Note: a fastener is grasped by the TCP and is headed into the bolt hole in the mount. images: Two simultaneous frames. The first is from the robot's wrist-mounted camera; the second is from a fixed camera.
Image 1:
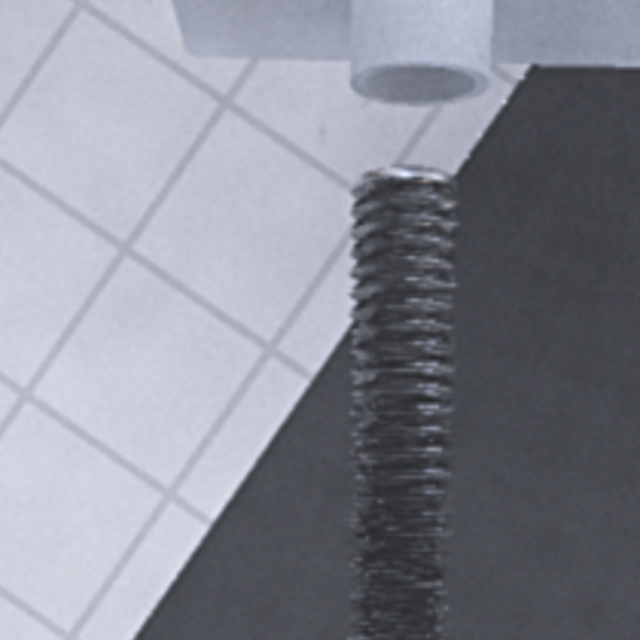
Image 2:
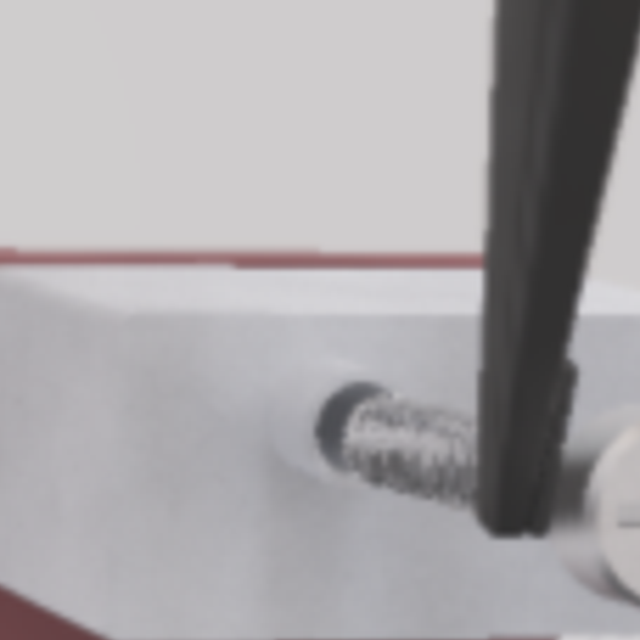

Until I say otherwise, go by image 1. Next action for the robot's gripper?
Tilt the fastener's tail end 2.2 degrees further from the camera, pivoting on its tip. Shift the fastener 1.2 mm to the right. Then guide it straight in.
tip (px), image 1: (404, 180)
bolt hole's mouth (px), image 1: (419, 84)
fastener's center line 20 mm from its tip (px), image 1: (402, 362)
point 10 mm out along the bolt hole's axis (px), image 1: (416, 176)
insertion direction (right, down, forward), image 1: [0.03, -1.00, -0.02]
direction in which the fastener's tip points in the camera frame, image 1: [0.02, -1.00, 0.02]
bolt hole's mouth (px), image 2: (359, 429)
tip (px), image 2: (384, 440)
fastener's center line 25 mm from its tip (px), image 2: (471, 462)
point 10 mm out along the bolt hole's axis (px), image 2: (391, 440)
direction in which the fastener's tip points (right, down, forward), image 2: [-0.30, -0.07, 0.95]
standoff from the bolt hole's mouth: 10.5 mm
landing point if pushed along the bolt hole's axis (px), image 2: (350, 428)
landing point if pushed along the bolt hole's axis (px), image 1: (407, 84)
